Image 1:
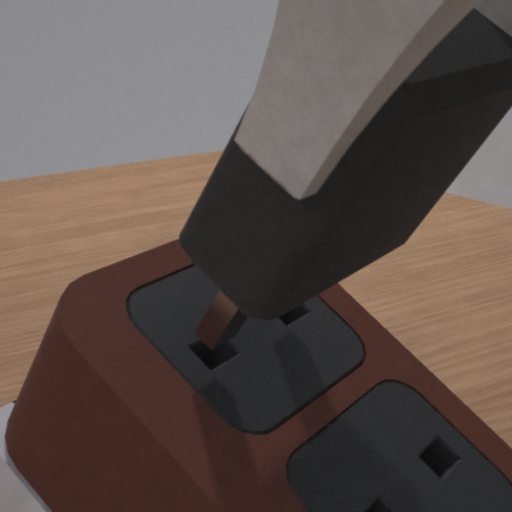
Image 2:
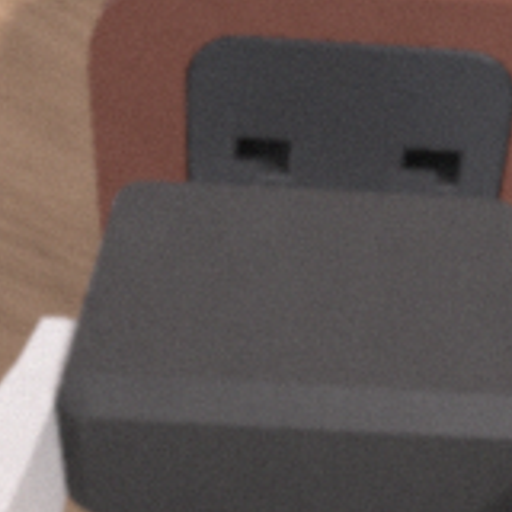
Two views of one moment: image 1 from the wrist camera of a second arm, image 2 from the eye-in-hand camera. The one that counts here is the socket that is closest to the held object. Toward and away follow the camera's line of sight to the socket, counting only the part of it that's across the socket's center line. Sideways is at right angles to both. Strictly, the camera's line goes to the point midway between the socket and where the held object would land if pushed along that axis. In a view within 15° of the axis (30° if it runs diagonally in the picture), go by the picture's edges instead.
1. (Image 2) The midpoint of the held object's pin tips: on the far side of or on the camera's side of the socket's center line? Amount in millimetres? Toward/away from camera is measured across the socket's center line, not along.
Camera's side, 0.6 mm
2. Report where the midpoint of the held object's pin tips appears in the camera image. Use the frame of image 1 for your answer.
[253, 313]
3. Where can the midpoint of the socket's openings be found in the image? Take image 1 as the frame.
[254, 327]
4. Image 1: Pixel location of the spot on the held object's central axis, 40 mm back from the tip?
[380, 123]
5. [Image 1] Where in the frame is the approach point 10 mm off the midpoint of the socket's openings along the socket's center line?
[280, 289]
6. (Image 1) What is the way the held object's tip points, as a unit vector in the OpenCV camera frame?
[-0.42, 0.65, 0.63]
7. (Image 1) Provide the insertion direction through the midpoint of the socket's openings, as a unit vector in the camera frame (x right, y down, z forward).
[-0.42, 0.65, 0.63]
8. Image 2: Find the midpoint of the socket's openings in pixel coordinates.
[345, 163]
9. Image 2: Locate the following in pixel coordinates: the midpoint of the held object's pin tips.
[321, 177]
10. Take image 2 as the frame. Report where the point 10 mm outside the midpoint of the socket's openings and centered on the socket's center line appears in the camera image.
[344, 204]
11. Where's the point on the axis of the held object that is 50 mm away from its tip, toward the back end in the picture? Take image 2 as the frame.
[307, 450]
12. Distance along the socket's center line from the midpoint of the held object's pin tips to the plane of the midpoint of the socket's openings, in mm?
4.6 mm
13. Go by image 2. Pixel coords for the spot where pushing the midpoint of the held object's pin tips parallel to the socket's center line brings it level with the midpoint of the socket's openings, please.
[322, 158]
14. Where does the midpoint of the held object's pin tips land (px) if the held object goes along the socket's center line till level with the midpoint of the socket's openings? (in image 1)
[242, 331]
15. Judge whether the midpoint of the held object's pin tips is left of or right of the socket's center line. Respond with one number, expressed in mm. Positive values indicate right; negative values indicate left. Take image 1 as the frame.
-1.4
